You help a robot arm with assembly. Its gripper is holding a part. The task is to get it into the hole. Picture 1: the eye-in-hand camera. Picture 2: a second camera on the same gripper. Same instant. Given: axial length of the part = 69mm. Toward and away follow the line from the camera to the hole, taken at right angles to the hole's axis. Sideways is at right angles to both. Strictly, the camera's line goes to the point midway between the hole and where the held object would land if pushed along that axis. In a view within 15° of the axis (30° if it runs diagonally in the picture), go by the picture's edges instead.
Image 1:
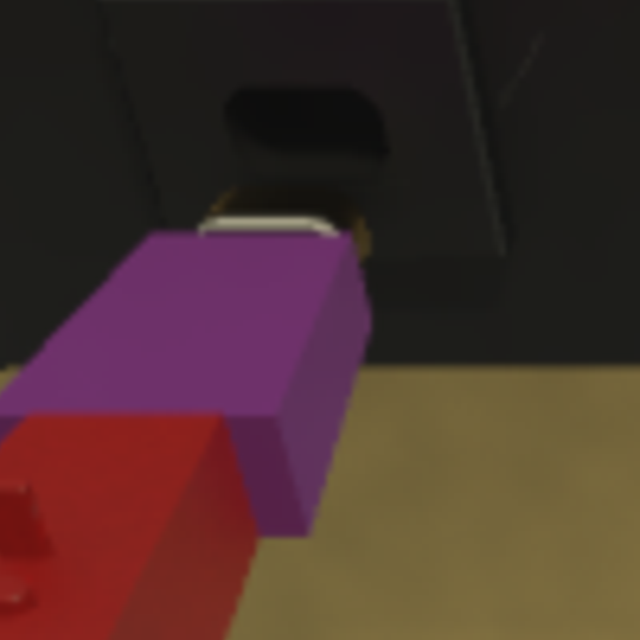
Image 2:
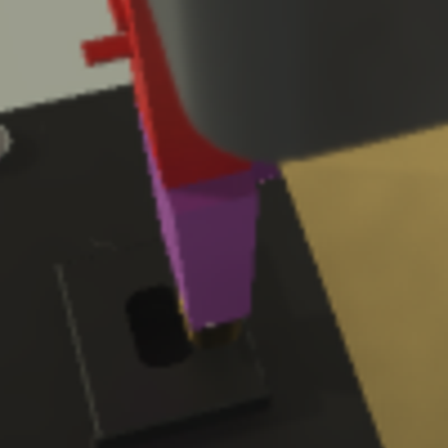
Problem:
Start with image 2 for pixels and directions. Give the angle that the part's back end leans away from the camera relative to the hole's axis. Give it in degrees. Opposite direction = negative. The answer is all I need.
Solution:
-1

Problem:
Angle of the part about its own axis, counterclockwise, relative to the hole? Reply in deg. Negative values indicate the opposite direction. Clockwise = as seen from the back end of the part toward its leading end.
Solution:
0

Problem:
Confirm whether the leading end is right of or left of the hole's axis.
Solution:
right

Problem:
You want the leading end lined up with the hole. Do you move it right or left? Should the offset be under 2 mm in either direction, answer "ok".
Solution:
left
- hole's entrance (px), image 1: (306, 131)
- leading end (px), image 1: (295, 224)
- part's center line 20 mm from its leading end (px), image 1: (201, 383)
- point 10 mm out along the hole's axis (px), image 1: (265, 206)
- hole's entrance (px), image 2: (159, 325)
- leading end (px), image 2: (208, 311)
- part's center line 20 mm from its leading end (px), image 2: (199, 199)
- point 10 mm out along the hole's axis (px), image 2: (155, 272)
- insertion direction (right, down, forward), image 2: [-0.02, 0.69, 0.72]
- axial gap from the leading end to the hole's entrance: 2.6 mm
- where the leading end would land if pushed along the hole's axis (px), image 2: (208, 324)
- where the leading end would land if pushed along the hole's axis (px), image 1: (305, 205)

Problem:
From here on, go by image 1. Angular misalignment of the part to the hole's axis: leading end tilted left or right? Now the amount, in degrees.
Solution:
1 deg right
